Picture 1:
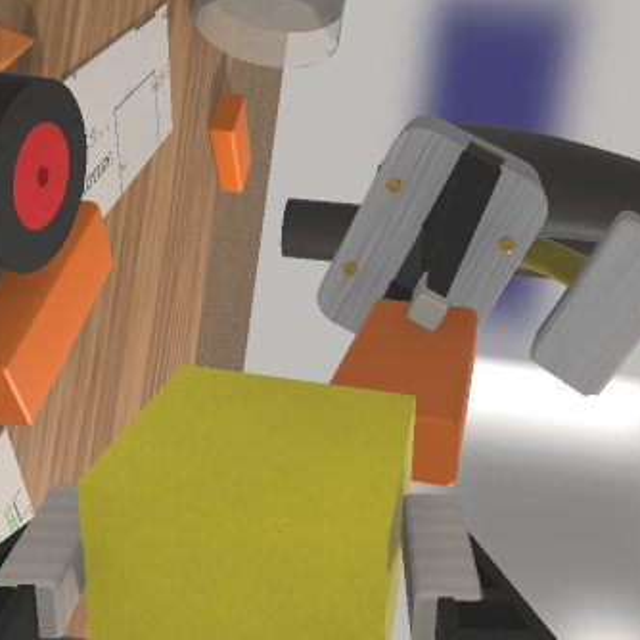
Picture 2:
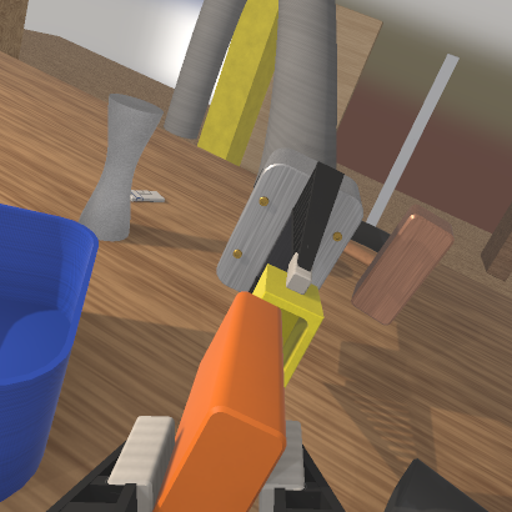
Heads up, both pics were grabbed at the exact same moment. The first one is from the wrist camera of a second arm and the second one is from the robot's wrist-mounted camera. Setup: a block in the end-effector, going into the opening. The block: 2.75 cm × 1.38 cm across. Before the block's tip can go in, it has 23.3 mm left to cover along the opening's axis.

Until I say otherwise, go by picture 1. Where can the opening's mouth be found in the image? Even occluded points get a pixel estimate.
(295, 443)
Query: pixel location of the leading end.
(383, 446)
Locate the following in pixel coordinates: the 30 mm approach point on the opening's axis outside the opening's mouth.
(337, 352)
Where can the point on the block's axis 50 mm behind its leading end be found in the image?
(421, 333)
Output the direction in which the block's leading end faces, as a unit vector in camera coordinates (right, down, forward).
[-0.26, 0.21, -0.94]
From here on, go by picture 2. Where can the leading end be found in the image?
(240, 339)
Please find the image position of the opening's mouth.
(271, 348)
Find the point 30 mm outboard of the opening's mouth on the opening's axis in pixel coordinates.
(268, 404)
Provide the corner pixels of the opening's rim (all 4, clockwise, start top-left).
(269, 302), (312, 322), (273, 392), (232, 374)
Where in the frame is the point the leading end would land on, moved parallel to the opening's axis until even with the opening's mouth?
(246, 305)
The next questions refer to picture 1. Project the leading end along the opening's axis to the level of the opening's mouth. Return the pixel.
(361, 536)
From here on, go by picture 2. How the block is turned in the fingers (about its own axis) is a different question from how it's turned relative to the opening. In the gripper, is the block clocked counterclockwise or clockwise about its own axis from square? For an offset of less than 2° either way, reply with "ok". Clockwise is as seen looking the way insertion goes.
Clockwise
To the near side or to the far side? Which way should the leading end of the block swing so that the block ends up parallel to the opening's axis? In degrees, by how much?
Near side, 3°
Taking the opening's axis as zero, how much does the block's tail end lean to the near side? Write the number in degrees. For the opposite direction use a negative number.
3
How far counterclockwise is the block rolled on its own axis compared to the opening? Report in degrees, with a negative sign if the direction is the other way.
-2
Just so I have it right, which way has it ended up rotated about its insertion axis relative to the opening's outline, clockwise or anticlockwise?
Clockwise
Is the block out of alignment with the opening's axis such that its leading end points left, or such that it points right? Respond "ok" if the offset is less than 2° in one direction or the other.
ok
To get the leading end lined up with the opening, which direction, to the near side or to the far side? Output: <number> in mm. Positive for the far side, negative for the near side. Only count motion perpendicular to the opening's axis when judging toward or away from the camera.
14.9
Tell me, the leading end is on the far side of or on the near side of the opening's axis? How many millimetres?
Near side, 14.9 mm
